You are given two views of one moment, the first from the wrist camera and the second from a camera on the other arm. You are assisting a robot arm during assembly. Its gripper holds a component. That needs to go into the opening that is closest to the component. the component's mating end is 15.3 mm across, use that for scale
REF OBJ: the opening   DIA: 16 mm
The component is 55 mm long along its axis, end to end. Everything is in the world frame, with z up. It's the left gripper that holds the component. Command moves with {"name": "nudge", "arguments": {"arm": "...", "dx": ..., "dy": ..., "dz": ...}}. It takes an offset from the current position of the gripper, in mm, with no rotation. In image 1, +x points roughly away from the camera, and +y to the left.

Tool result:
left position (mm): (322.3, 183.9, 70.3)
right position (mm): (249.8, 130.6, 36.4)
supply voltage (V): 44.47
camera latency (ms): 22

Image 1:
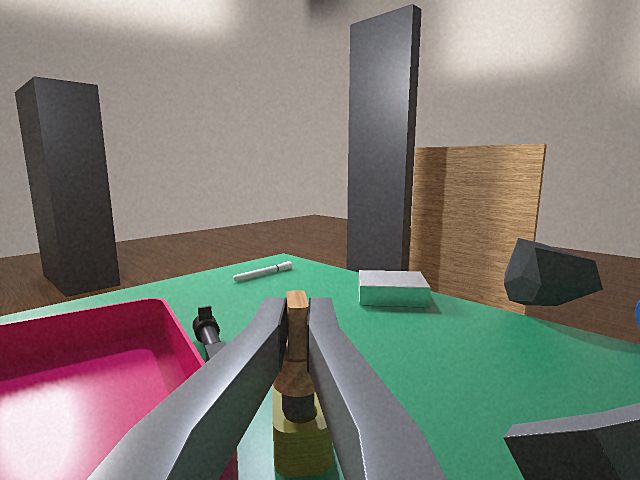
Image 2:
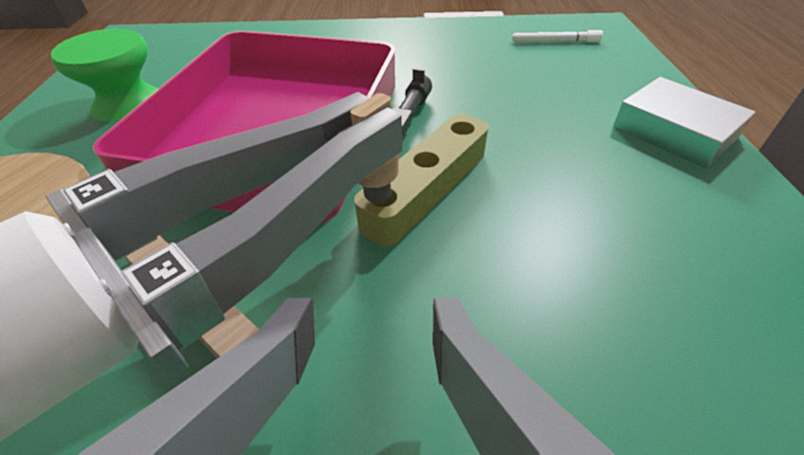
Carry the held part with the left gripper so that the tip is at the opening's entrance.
{"name": "nudge", "arguments": {"arm": "left", "dx": 3.0, "dy": -1.4, "dz": -3.7}}

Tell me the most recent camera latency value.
22 ms
